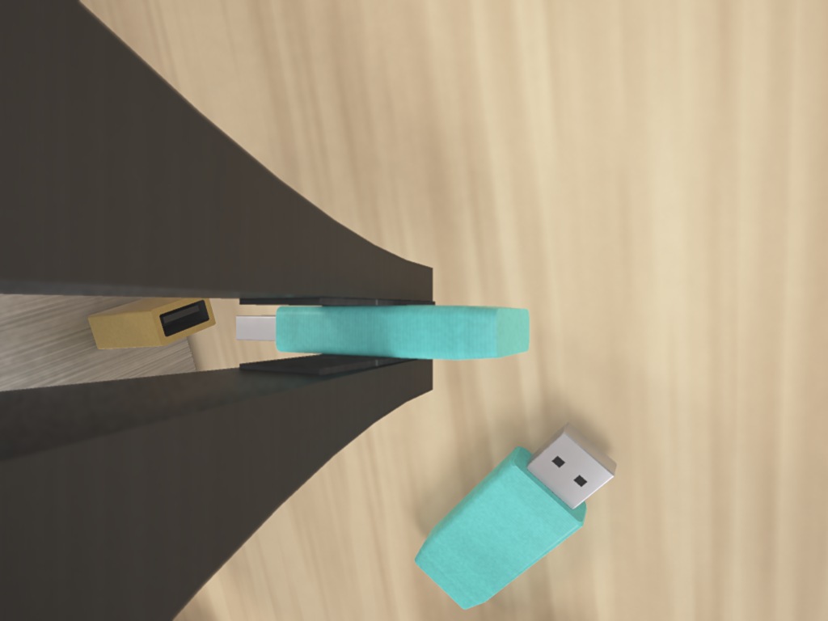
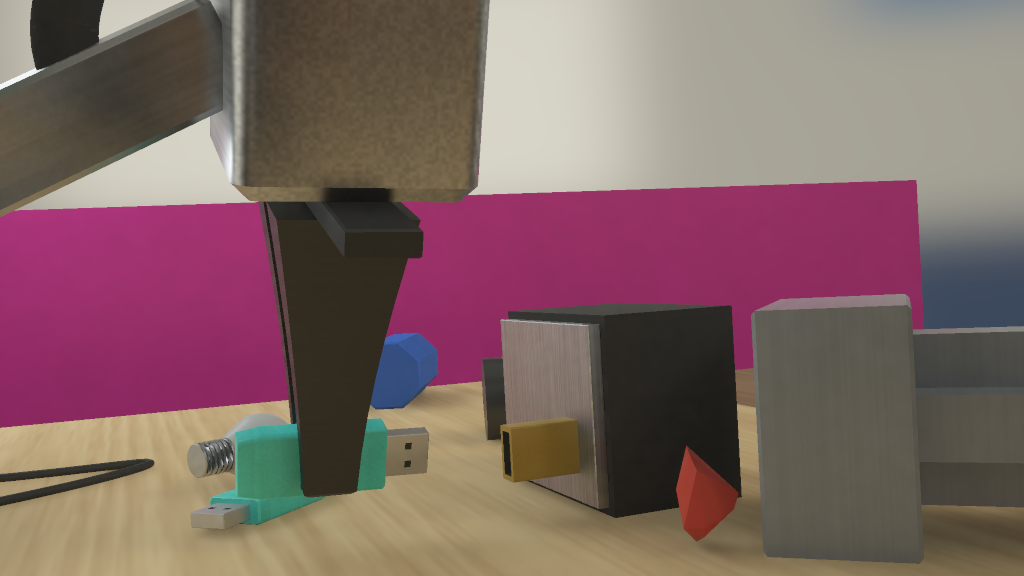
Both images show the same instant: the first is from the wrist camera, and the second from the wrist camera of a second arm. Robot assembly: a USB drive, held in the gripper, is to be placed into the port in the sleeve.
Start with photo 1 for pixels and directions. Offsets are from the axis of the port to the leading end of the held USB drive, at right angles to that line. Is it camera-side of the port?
Yes.
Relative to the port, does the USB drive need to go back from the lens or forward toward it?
Back from the lens, 3 mm.
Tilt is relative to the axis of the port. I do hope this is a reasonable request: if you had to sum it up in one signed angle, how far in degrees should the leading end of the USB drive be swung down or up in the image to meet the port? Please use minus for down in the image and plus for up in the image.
-4°
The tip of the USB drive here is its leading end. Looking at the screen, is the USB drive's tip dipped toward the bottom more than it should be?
No
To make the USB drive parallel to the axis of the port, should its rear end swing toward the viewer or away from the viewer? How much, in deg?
1 deg away
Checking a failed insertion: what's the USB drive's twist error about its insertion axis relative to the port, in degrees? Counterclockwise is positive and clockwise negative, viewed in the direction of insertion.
-16°
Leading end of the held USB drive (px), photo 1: [258, 326]
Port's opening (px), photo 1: [185, 317]
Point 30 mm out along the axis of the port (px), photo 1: [295, 308]
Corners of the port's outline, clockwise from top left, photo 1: [158, 314], [204, 299], [209, 320], [165, 337]
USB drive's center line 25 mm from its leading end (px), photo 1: [368, 328]
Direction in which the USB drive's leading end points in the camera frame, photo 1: [-0.88, 0.00, 0.47]
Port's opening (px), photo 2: [507, 453]
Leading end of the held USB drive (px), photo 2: [426, 449]
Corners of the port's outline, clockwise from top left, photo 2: [502, 430], [509, 432], [511, 476], [504, 474]
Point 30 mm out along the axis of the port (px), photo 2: [404, 467]
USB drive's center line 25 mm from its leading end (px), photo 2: [335, 457]
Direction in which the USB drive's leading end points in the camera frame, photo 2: [0.94, -0.02, 0.33]
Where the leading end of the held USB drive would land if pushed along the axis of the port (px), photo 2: [503, 440]
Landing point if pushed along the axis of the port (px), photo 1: [175, 332]
